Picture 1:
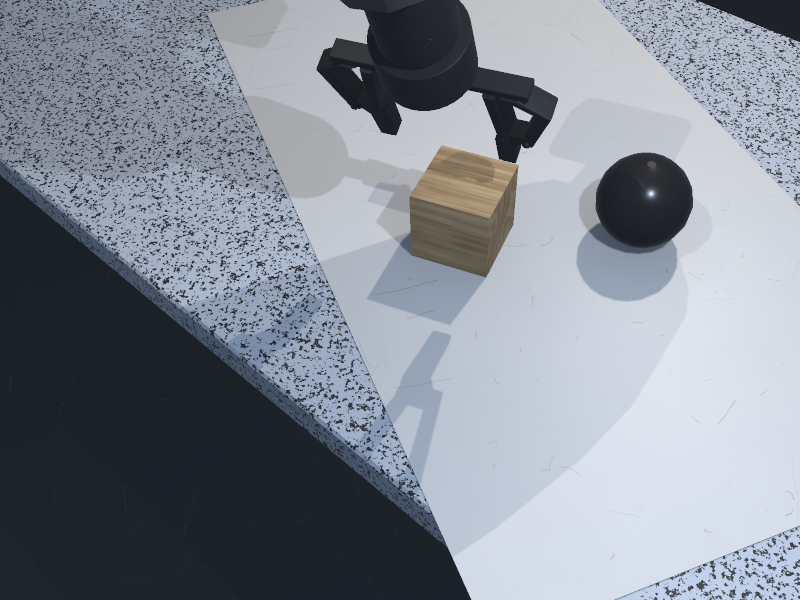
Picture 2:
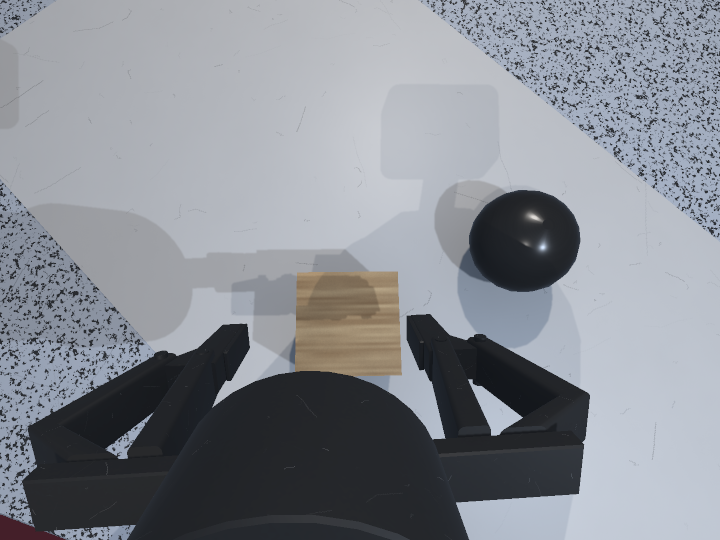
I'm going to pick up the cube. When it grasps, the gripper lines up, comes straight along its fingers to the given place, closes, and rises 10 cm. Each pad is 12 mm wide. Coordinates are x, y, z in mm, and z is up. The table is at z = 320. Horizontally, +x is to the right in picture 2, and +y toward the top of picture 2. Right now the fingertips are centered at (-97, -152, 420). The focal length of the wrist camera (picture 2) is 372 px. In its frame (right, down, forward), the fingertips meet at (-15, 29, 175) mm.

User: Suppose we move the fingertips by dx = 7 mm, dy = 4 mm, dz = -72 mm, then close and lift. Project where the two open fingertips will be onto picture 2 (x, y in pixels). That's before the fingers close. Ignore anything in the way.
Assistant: (289, 333) and (401, 327)

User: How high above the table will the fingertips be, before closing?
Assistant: 28 mm

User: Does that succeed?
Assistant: Yes.

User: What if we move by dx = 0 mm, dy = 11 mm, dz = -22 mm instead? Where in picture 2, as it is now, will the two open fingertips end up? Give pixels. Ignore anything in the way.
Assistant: (261, 316) and (399, 309)

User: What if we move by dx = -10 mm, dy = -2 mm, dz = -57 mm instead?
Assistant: (257, 343) and (377, 337)
